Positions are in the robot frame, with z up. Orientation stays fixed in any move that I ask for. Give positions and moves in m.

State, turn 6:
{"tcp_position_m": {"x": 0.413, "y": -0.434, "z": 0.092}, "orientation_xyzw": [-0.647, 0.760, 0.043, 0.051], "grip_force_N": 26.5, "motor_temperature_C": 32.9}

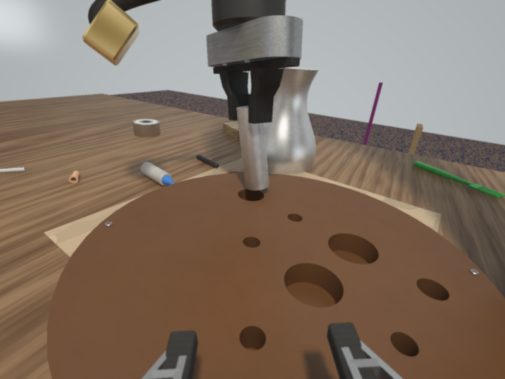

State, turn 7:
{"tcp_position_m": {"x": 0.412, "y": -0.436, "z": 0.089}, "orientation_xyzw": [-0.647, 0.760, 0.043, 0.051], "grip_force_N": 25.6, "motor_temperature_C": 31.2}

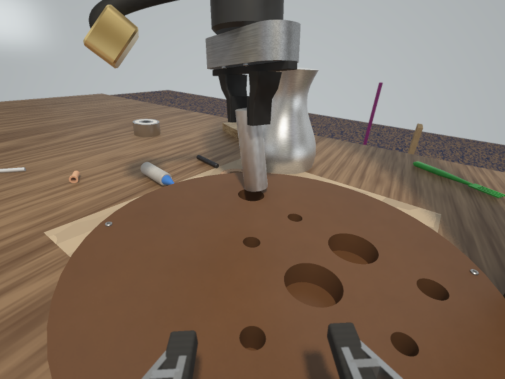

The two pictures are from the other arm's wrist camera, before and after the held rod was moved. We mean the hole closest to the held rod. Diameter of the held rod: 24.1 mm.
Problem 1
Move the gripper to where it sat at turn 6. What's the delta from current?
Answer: {"x": 0.001, "y": 0.002, "z": 0.003}
